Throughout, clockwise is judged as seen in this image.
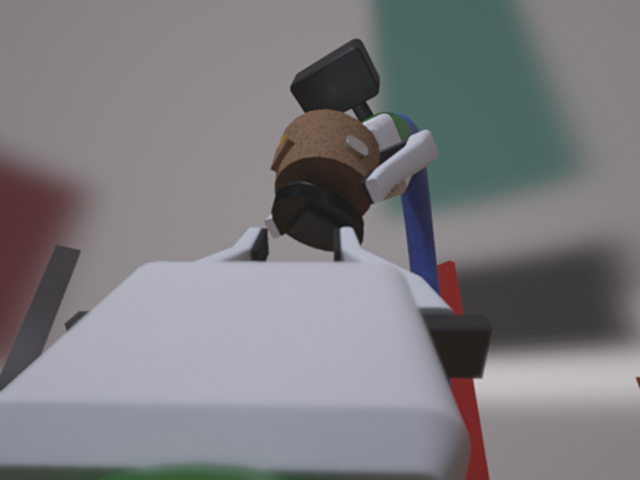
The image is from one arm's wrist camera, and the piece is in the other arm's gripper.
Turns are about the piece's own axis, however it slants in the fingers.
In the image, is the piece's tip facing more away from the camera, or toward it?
Toward
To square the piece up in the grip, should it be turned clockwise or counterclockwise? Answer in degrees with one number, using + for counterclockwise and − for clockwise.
-23
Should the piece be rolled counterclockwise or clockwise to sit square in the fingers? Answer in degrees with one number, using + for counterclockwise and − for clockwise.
-23
